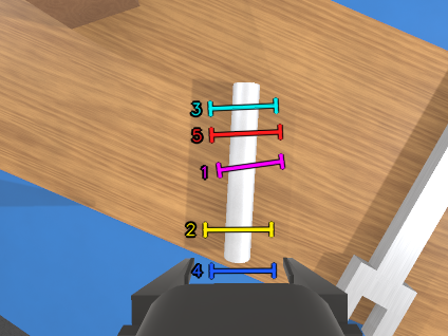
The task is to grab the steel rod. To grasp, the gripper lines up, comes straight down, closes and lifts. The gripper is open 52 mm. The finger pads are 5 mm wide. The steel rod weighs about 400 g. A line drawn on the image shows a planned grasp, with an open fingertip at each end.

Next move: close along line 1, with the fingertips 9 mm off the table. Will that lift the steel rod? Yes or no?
Yes
